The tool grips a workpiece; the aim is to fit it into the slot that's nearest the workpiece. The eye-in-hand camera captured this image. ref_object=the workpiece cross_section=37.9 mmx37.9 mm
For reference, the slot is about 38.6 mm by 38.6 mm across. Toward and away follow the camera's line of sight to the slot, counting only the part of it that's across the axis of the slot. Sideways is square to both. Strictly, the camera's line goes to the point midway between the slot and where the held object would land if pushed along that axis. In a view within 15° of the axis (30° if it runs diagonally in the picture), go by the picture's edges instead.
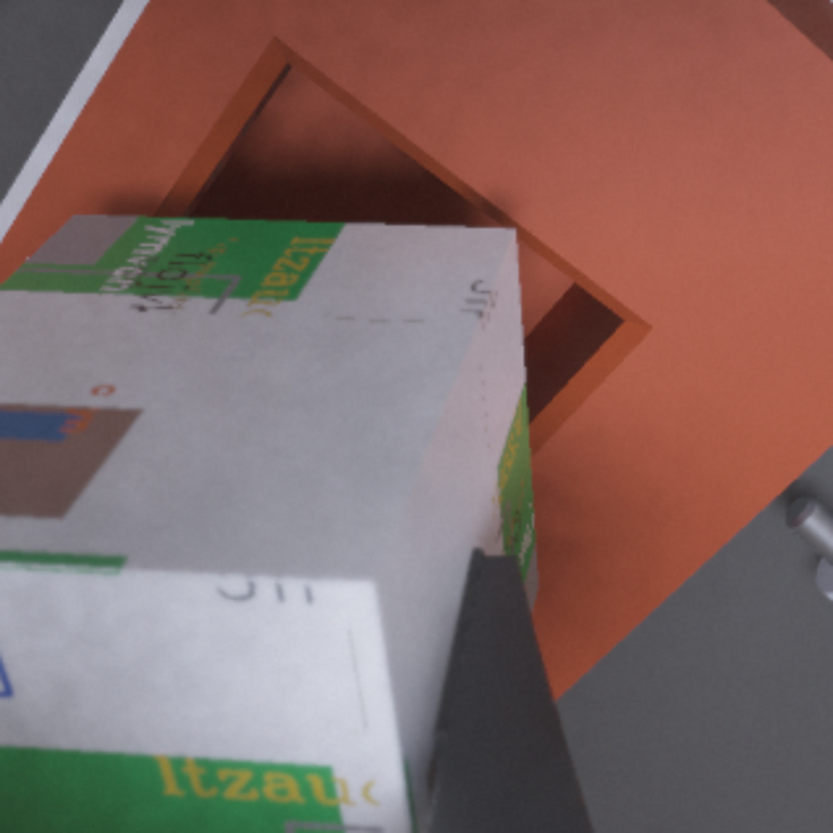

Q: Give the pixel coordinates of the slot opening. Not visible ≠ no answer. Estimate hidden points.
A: (347, 349)

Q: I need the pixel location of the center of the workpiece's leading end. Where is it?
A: (325, 413)

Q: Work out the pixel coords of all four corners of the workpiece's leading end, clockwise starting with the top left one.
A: (76, 213), (516, 227), (538, 584), (168, 565)

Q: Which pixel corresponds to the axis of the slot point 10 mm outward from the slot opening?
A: (325, 399)

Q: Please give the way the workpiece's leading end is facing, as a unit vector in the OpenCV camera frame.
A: [0.08, -0.58, 0.81]

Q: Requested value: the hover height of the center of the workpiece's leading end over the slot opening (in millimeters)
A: 10.3 mm

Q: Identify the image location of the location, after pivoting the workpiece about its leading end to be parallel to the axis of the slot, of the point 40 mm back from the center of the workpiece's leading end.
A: (202, 706)

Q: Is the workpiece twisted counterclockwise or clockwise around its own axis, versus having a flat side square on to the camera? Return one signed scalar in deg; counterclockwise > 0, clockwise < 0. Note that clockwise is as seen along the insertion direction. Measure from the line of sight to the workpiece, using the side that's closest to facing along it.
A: +31

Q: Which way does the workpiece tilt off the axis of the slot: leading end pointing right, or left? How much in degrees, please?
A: right, 3°

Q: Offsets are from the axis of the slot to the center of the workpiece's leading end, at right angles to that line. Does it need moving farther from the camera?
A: No.

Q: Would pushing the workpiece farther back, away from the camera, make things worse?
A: Yes

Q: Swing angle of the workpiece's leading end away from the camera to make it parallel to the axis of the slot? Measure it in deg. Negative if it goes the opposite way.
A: +3

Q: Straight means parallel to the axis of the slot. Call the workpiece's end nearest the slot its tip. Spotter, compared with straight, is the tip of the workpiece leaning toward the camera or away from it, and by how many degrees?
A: Toward the camera, 3°

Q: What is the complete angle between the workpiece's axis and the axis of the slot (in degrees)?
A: 4°
